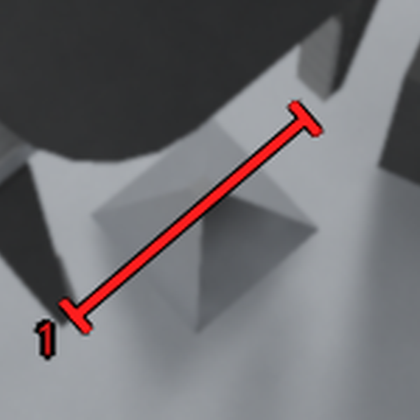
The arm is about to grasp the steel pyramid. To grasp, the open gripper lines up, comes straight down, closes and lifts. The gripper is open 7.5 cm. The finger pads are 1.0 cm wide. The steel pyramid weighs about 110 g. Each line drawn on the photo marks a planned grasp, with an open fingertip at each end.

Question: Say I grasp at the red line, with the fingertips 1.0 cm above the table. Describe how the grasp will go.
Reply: It slips out of the fingers as they lift.
